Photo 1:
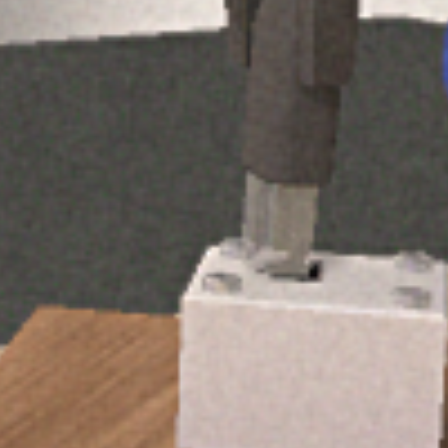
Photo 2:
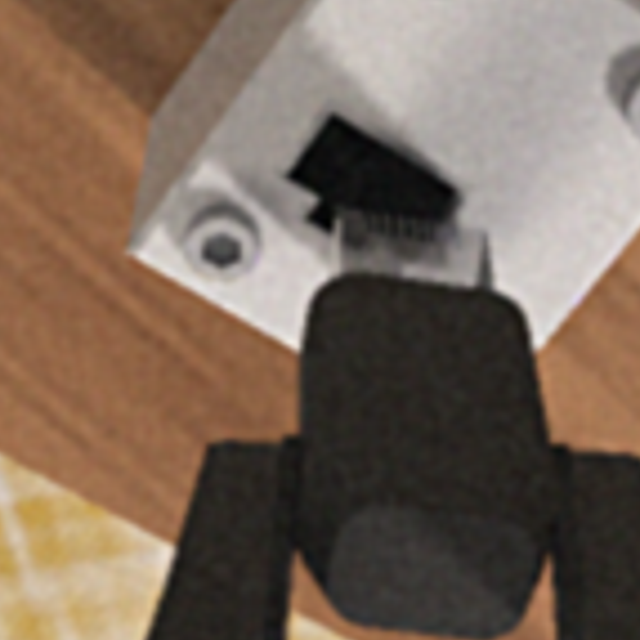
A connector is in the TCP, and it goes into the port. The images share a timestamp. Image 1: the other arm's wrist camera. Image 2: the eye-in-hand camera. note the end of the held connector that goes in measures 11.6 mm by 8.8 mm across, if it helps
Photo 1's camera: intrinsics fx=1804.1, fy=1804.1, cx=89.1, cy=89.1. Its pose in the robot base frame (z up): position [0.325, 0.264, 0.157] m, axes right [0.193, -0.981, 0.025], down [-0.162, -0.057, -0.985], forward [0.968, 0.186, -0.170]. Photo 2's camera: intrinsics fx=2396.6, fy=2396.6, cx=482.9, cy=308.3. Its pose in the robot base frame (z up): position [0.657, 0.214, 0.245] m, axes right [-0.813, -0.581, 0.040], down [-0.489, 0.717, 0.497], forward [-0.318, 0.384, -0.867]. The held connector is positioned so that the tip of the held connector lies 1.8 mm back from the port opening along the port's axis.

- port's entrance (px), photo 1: [298, 269]
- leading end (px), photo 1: [277, 265]
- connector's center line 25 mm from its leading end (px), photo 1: [291, 112]
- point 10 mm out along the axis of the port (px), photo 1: [301, 209]
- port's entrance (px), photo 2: [371, 182]
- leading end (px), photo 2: [405, 255]
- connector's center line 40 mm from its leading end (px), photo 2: [429, 534]
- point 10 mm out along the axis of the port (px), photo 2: [371, 244]
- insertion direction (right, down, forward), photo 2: [-0.04, -0.50, 0.87]
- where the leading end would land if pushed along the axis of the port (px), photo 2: [404, 244]
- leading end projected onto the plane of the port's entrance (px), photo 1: [276, 276]
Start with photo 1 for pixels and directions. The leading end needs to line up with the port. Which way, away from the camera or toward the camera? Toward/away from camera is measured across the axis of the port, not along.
away
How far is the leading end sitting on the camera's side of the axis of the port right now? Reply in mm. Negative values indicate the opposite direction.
5
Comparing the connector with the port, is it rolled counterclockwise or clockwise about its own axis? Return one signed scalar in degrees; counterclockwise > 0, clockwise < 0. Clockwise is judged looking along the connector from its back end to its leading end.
24
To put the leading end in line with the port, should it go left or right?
right
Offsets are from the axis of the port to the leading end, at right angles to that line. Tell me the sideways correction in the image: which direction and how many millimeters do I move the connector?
Right, 3 mm
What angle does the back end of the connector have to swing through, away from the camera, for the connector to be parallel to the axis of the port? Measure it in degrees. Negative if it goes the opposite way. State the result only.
0
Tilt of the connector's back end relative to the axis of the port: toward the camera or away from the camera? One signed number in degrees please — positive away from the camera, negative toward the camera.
0
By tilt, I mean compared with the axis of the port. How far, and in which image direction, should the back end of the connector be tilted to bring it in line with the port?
3° to the left
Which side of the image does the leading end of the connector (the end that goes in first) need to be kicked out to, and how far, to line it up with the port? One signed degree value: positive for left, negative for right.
-3°
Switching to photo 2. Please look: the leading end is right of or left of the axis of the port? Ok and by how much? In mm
right, 3 mm
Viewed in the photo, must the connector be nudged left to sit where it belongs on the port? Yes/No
Yes
